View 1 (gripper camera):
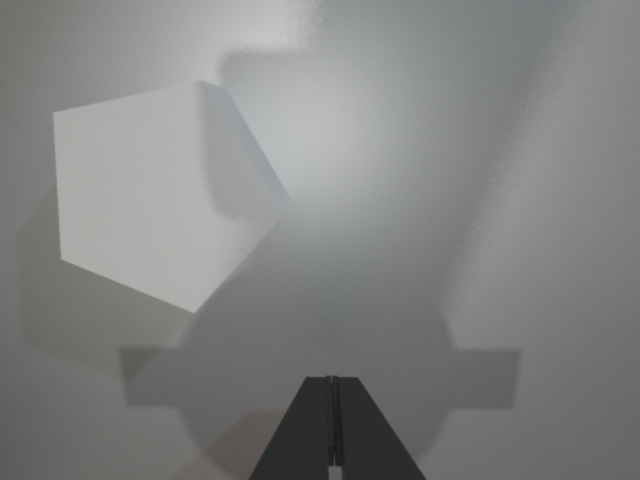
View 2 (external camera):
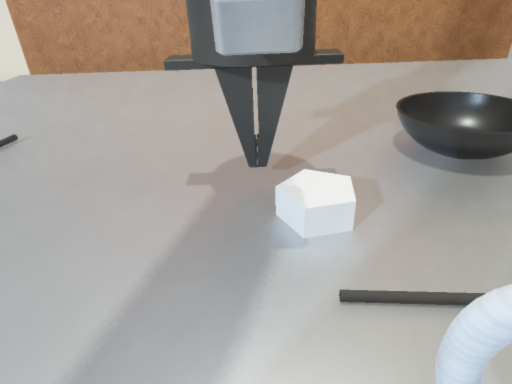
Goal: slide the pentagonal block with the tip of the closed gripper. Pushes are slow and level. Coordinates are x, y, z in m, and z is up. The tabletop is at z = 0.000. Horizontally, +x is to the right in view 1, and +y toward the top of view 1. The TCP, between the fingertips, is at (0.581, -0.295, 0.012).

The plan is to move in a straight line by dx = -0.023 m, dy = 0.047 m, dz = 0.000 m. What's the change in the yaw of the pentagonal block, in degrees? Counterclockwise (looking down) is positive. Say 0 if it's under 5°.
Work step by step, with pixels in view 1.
The push goes from (331, 384) to (230, 202).
In view 1, it goes mostly up.
The center of mass is at (176, 193). Projected to the push's height, it's at (172, 195).
The push's line passes right of the center of mass.
Pushing up, right of the center of mass, turns it counterclockwise.
Answer: 15
